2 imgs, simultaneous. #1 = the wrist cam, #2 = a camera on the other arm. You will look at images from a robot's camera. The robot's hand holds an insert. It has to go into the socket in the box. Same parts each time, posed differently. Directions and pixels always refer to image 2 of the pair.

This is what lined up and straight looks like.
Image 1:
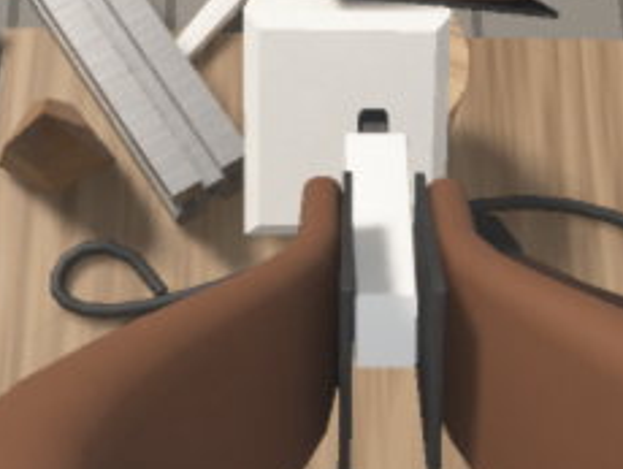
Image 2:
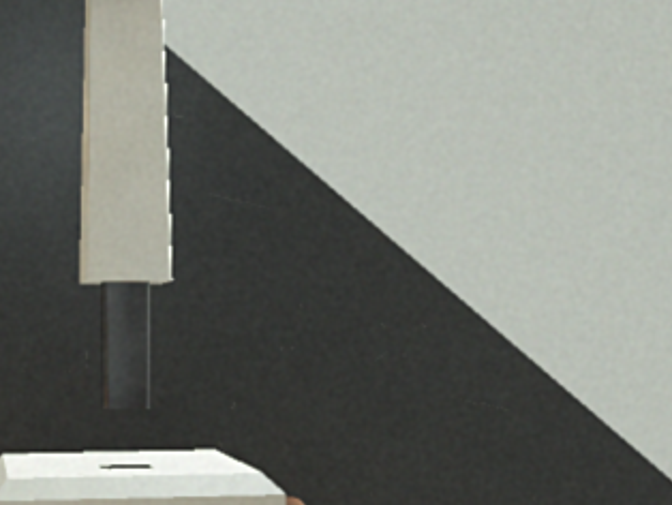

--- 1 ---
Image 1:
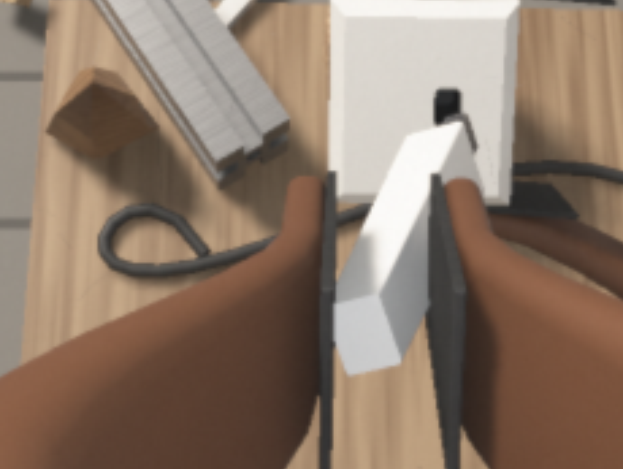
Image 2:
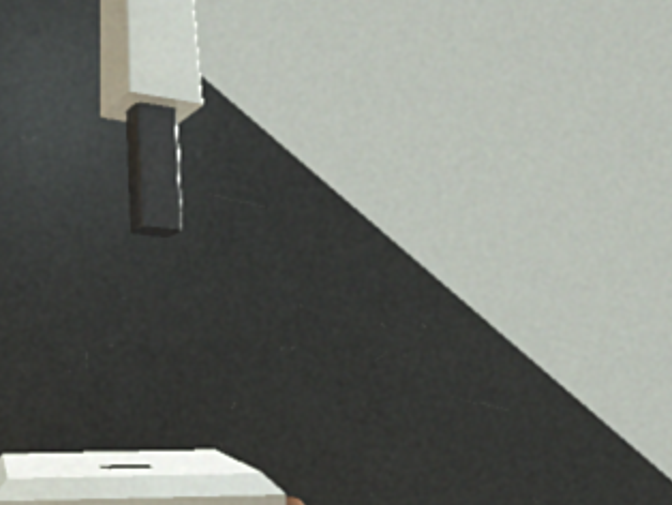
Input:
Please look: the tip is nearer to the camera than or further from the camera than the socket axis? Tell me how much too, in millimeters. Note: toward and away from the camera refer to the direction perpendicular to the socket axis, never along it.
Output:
1 mm further

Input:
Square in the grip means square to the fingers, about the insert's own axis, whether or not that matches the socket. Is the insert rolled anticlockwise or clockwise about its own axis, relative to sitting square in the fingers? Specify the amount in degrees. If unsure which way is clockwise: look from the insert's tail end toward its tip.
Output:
20° anticlockwise

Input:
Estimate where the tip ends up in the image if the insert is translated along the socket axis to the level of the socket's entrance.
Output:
[157, 465]

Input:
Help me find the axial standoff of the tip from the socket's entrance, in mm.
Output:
28

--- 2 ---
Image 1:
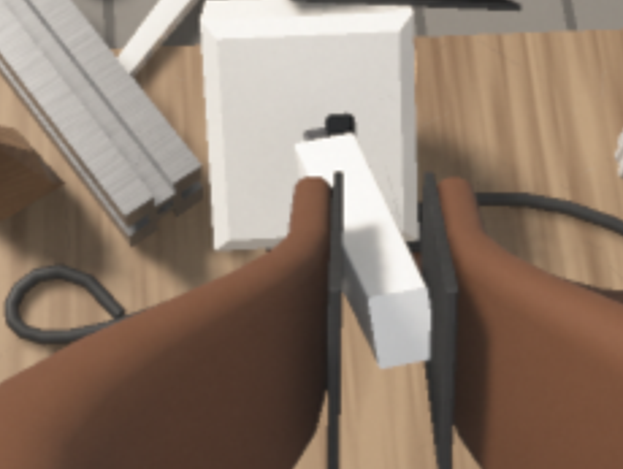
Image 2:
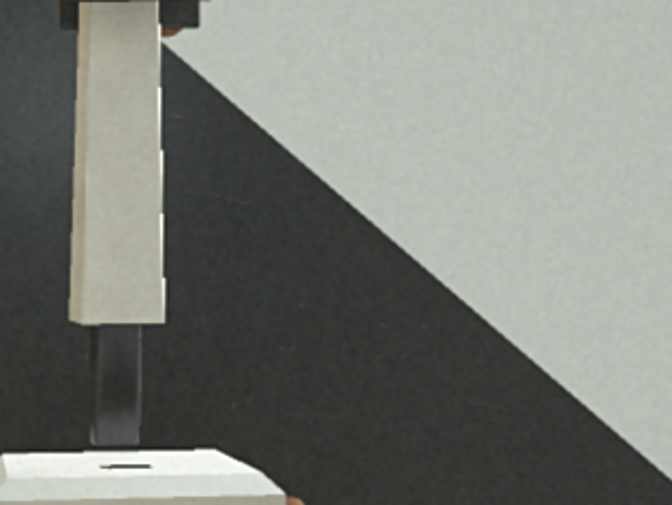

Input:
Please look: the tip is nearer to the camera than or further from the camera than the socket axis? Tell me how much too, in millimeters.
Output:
3 mm further

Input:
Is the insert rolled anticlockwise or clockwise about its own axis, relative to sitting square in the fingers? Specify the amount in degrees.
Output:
10° anticlockwise

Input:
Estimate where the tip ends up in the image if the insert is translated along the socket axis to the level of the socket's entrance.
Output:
[114, 463]

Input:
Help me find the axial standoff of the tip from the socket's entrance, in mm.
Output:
3
